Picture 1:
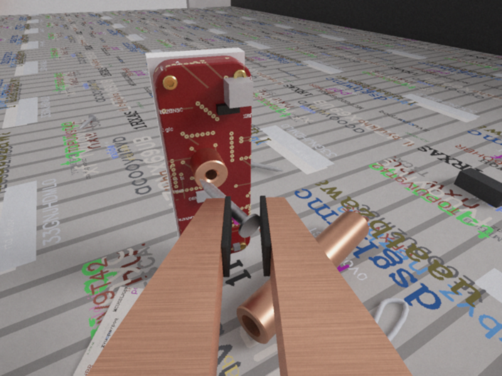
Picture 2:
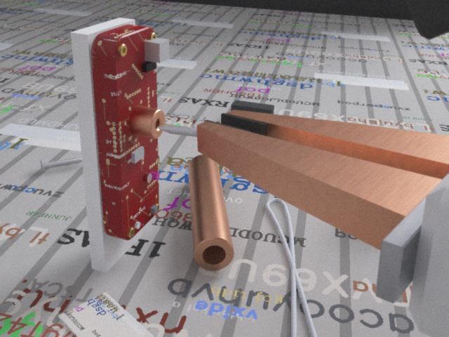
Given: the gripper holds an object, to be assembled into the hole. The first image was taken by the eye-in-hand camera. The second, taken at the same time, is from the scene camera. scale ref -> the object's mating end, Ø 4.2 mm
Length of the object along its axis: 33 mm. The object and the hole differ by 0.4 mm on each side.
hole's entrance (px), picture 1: x=211, y=175
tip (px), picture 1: x=200, y=179
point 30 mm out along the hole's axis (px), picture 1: x=232, y=221
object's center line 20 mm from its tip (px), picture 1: x=229, y=206
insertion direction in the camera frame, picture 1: [-0.33, -0.55, 0.77]
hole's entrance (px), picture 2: x=158, y=124
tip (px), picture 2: x=157, y=127
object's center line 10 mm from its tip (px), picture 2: x=178, y=130
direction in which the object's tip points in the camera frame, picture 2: [-0.99, -0.12, -0.03]
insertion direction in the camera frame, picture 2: [-0.93, -0.20, 0.31]
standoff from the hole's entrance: 2 mm
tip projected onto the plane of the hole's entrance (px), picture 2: x=153, y=126
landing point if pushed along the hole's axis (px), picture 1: x=199, y=176
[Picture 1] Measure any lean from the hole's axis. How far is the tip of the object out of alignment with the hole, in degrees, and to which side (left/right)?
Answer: 18 degrees, left
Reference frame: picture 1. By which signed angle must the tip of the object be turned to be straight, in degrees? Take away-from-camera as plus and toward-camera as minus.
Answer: +10°
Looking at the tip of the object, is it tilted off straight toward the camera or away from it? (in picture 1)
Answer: Toward
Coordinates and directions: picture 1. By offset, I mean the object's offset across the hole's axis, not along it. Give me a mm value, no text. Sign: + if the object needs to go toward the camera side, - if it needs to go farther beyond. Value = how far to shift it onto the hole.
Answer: -2
